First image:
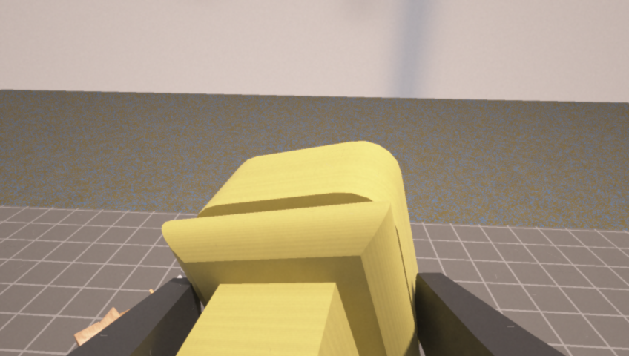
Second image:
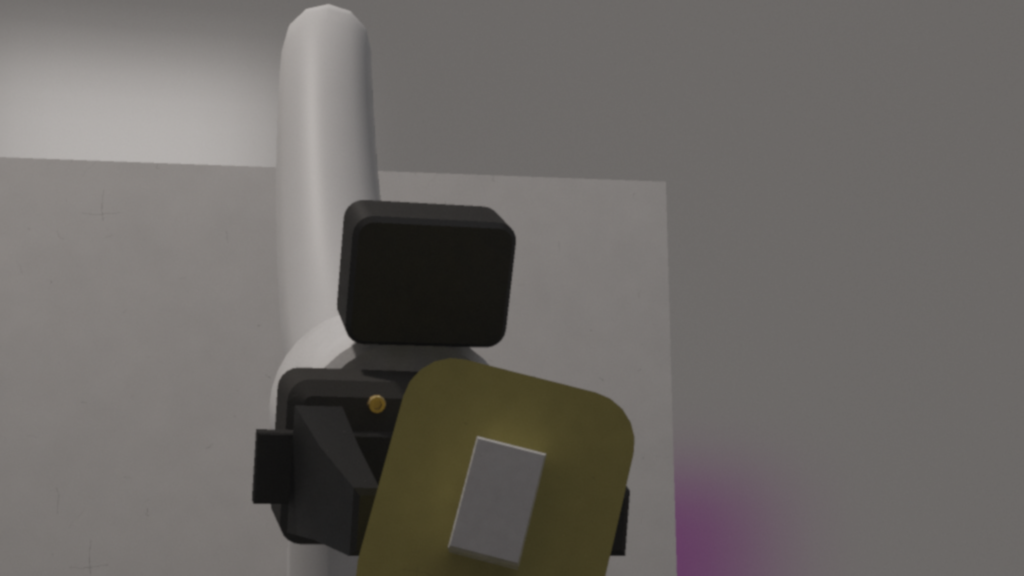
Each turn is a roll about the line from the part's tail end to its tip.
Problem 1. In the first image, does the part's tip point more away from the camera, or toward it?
Away
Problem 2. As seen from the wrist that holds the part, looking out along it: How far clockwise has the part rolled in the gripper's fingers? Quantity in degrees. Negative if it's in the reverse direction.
-15
